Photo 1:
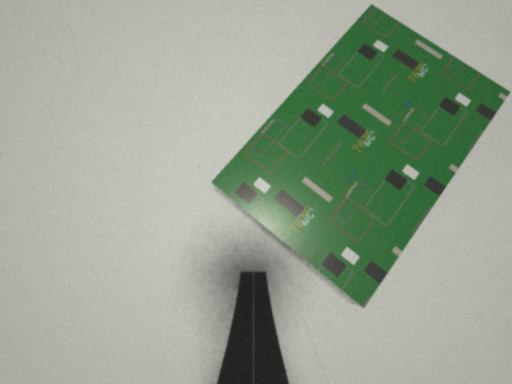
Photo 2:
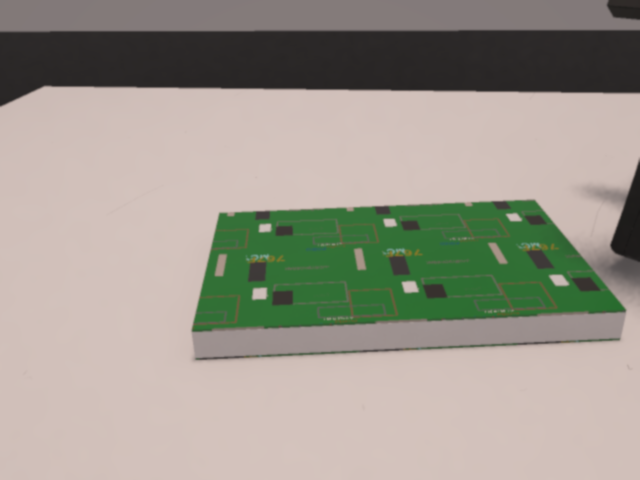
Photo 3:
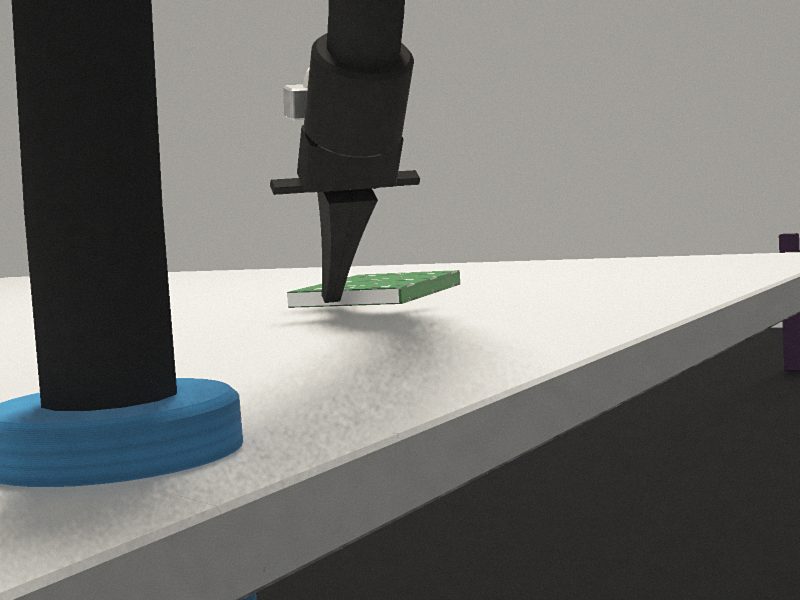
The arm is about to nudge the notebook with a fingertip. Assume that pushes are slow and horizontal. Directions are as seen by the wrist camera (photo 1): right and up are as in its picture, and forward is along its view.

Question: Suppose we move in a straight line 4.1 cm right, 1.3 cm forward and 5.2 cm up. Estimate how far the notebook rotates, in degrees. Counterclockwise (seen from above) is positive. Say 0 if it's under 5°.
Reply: 0
